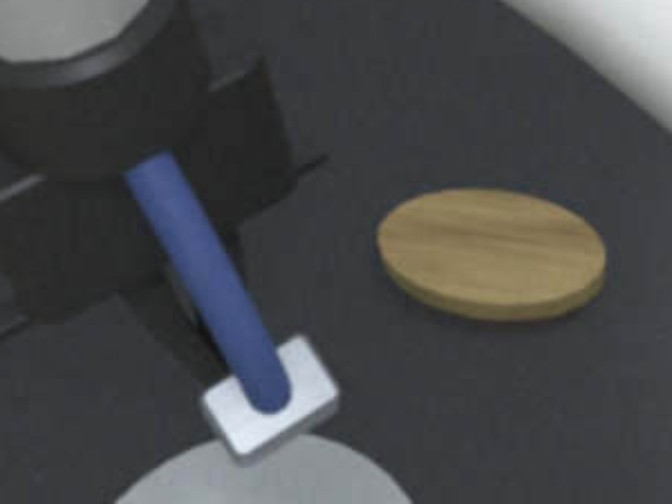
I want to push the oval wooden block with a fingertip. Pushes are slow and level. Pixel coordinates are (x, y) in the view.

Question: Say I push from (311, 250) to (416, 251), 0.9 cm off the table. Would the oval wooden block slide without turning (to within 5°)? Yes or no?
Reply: Yes

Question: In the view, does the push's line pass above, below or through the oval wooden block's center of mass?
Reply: Through it

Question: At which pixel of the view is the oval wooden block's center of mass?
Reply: (491, 253)

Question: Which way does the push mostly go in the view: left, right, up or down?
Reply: right
